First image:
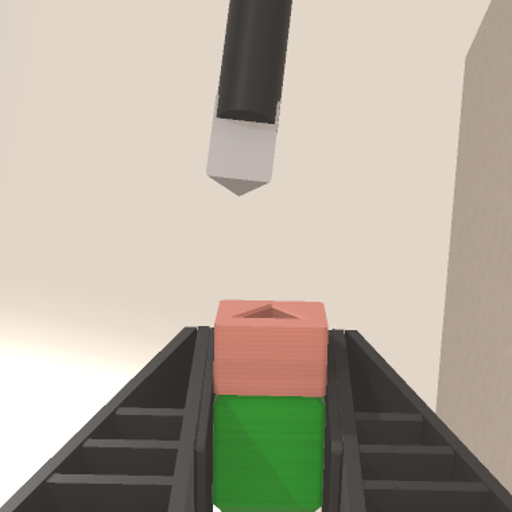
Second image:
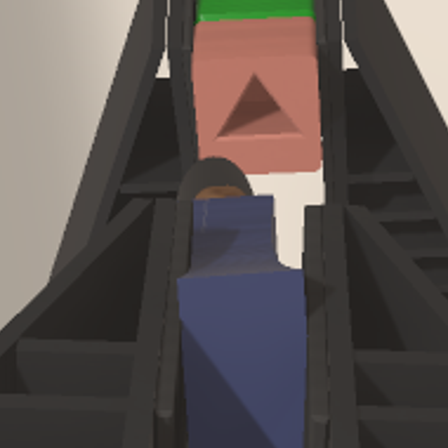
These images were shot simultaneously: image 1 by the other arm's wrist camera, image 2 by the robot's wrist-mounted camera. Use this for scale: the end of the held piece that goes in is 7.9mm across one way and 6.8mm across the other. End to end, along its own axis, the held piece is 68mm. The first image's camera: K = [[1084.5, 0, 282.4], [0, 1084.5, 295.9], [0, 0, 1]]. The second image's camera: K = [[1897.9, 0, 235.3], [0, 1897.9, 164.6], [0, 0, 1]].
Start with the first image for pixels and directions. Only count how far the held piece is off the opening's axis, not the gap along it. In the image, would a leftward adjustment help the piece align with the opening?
No
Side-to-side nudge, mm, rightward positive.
4 mm
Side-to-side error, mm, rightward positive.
-4 mm
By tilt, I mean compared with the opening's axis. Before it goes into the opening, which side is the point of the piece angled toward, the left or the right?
It's angled toward the left.
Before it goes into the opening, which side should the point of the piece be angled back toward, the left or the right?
It should be angled back toward the right.
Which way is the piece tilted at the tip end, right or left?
Left
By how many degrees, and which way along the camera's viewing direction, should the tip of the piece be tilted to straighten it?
25° away from the camera
